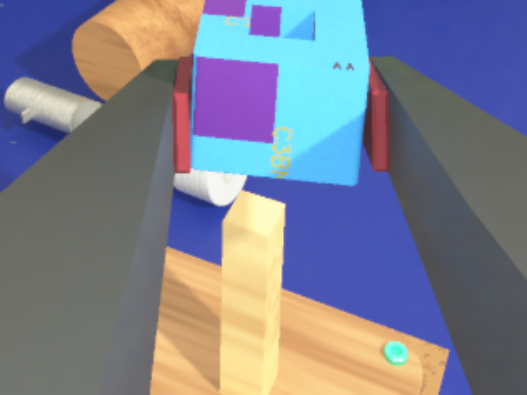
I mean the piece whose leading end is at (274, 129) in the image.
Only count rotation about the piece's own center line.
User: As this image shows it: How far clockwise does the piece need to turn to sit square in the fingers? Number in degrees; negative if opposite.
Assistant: -5
